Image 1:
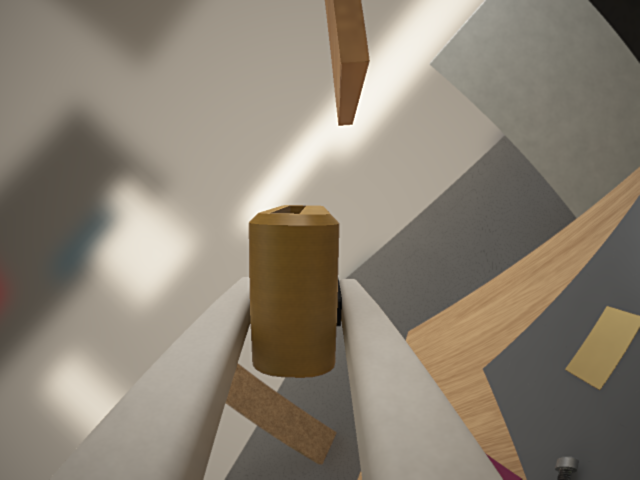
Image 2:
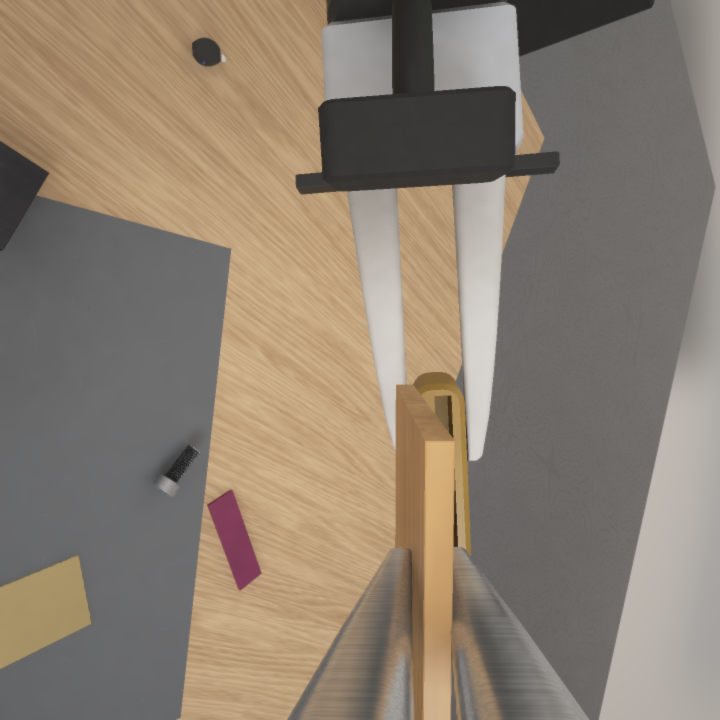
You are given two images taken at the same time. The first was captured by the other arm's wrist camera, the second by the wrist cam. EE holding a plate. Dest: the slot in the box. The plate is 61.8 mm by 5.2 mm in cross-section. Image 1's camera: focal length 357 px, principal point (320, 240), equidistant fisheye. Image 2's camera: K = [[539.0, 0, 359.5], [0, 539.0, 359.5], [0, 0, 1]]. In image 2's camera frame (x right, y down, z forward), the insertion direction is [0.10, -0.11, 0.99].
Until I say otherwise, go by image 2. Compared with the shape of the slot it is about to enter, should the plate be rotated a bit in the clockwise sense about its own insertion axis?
No
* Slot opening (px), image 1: (293, 208)
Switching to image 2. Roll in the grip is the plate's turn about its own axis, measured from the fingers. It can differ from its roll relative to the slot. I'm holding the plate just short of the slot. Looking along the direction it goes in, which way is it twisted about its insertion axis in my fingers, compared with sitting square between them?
Clockwise
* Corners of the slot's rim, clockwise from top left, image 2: (434, 396), (451, 395), (459, 565), (442, 565)
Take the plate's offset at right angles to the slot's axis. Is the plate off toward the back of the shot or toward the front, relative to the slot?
Toward the front
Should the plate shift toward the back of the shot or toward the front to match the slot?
Toward the back
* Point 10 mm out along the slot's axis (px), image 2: (448, 491)
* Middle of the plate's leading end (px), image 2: (403, 483)
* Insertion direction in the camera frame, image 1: [-0.02, 0.99, 0.12]
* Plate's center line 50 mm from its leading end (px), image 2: (424, 559)
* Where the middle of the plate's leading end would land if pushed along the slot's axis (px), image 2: (405, 457)
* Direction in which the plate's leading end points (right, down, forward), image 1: [0.09, 0.99, 0.13]
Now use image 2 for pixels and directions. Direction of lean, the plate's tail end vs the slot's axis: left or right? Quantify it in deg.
Right, 6.2°
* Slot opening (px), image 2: (446, 482)
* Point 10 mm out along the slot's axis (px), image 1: (294, 172)
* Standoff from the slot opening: 27.9 mm
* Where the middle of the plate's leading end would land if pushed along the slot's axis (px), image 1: (347, 210)
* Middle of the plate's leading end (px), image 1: (349, 104)
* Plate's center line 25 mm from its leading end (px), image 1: (339, 20)
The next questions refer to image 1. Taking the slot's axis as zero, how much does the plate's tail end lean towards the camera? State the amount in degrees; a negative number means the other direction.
0.4
